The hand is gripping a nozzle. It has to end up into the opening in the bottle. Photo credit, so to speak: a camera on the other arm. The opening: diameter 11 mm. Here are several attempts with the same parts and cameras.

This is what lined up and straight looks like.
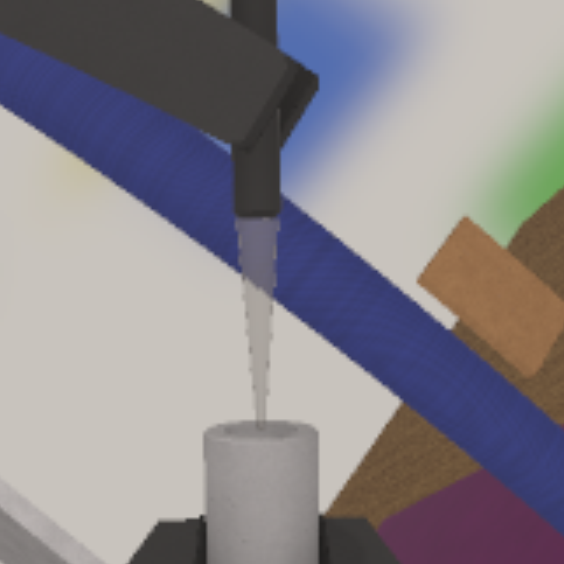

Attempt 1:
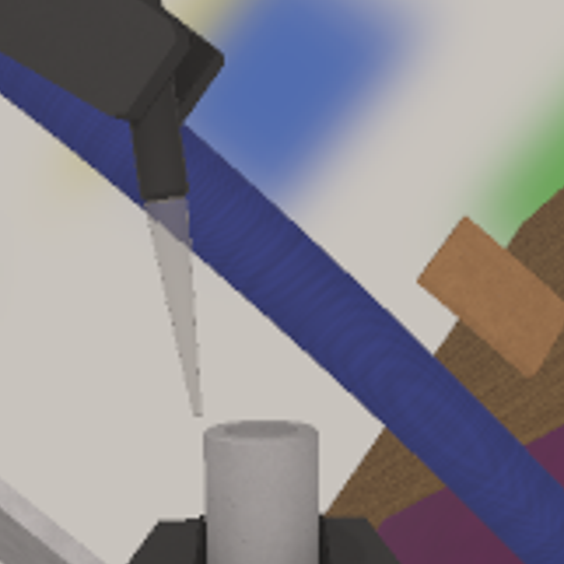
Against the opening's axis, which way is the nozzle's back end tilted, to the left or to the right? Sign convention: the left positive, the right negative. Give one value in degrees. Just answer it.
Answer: 7

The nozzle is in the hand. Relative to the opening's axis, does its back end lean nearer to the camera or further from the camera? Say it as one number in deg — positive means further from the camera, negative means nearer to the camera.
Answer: 1

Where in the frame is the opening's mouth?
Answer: [260, 429]

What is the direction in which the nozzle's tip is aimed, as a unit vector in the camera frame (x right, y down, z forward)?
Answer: [0.14, 0.97, 0.19]

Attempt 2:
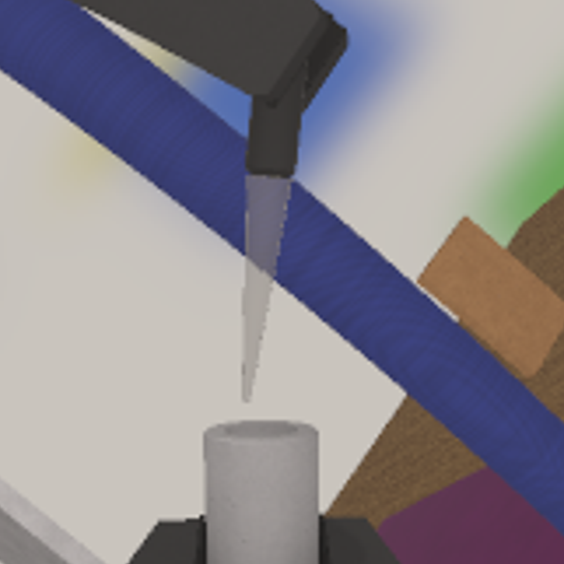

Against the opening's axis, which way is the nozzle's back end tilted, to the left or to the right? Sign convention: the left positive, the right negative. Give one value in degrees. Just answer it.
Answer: -7

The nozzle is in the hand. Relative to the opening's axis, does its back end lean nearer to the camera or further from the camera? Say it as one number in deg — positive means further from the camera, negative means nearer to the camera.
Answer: -3

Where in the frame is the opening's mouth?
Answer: [260, 429]

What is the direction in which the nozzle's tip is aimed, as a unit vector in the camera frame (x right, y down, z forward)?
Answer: [-0.10, 0.96, 0.25]

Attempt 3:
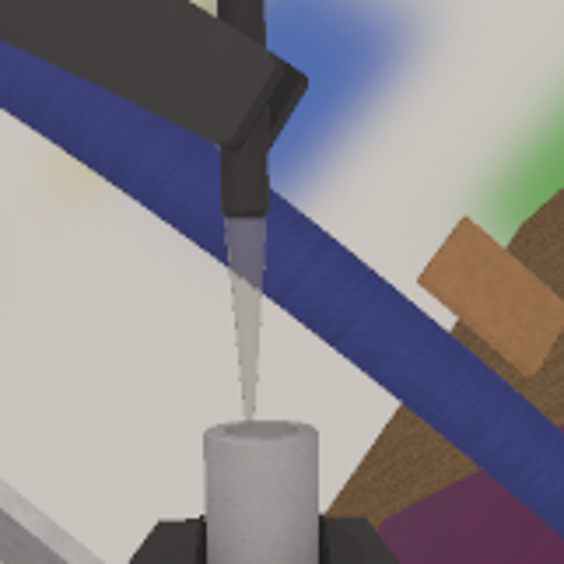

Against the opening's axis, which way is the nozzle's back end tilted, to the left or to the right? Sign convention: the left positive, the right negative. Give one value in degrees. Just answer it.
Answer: 0

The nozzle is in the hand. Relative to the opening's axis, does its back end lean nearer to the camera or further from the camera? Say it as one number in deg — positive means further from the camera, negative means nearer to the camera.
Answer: 0

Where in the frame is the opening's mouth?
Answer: [260, 429]

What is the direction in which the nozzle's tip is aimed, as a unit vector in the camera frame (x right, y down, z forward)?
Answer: [0.02, 0.98, 0.20]

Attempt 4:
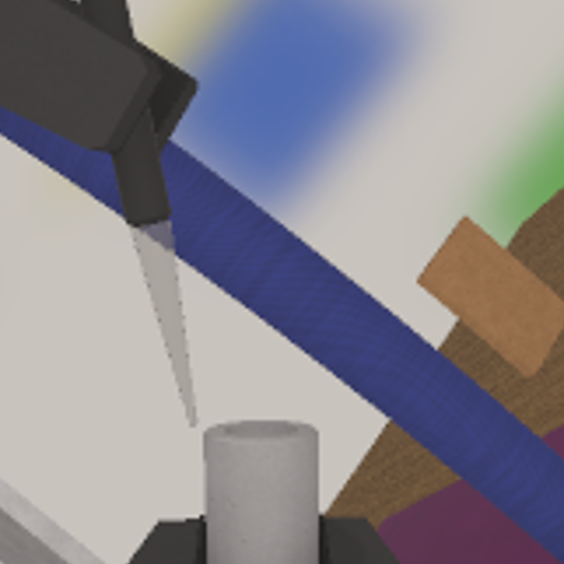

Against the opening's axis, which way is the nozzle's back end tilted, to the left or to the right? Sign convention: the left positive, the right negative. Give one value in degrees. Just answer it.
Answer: 11

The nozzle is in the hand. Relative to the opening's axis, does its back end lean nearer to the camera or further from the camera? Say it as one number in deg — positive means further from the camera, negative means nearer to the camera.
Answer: -2

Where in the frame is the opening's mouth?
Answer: [260, 429]

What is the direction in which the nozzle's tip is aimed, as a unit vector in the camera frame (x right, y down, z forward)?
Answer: [0.20, 0.95, 0.24]

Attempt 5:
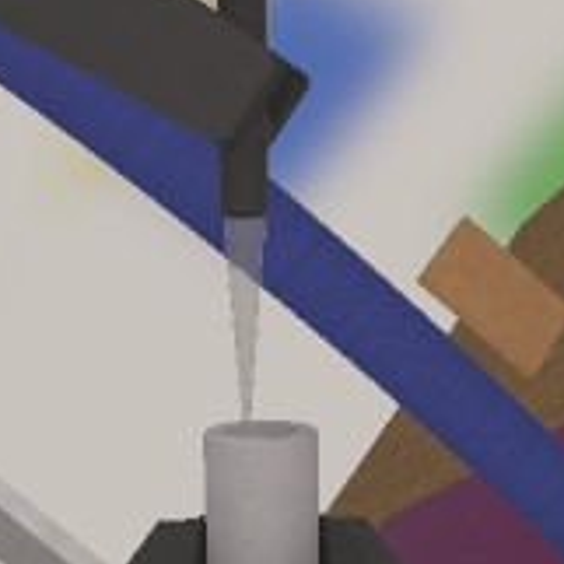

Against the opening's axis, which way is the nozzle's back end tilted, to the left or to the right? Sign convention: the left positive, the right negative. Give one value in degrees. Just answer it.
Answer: 0

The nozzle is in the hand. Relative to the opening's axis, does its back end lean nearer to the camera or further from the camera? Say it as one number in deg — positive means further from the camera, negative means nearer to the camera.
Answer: -5

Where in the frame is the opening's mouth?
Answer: [260, 429]

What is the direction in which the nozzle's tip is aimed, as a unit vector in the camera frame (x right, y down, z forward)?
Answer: [0.01, 0.96, 0.29]

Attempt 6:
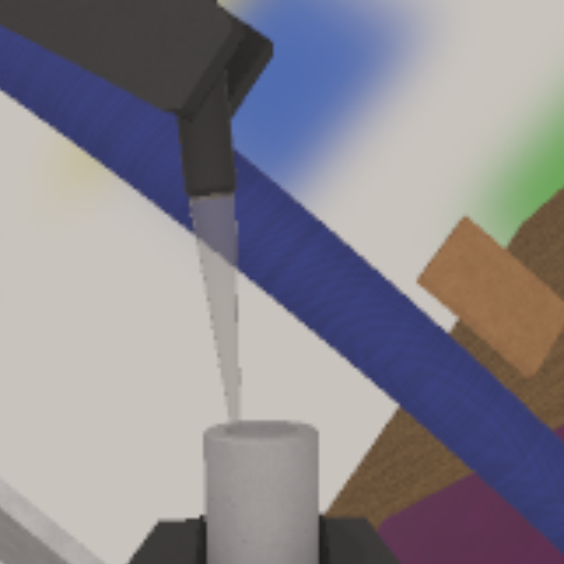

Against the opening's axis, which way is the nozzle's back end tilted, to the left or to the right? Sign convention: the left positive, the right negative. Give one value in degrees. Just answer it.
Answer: 5

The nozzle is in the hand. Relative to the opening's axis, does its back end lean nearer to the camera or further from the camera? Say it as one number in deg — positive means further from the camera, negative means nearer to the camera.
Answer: 2

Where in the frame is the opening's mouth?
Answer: [260, 429]

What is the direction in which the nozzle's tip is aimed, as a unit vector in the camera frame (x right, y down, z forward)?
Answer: [0.10, 0.98, 0.17]
